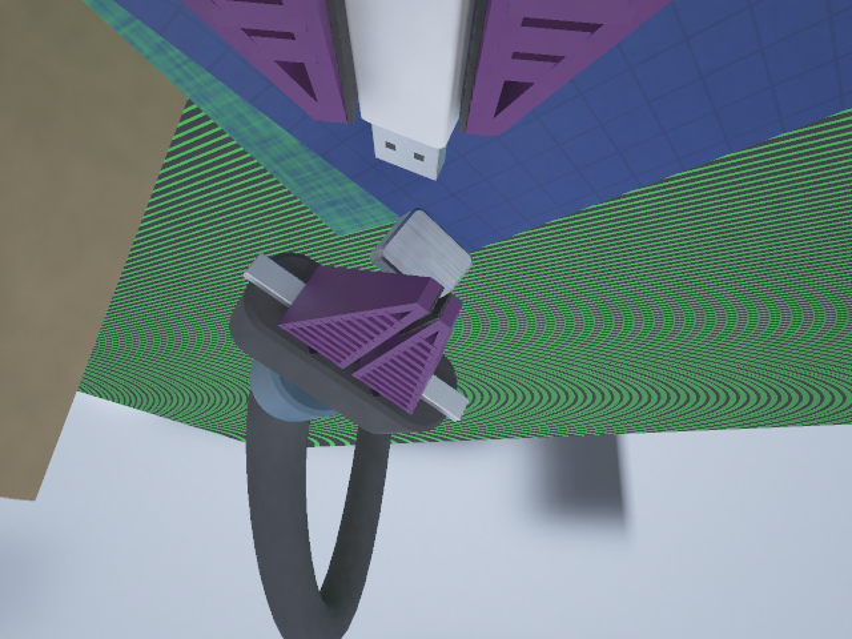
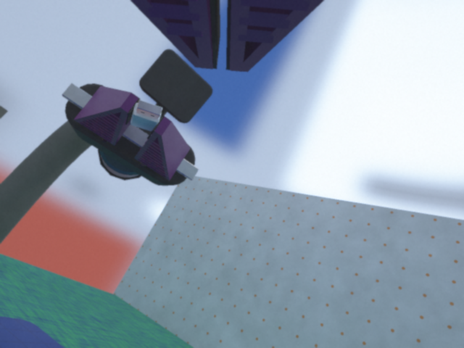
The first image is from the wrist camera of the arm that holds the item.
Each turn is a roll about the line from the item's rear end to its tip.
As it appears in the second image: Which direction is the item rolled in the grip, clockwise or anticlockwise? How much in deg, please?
anticlockwise, 18 degrees

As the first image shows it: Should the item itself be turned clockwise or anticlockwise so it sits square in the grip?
anticlockwise

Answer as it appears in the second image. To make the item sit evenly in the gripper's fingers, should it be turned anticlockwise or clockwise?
clockwise

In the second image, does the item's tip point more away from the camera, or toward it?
toward
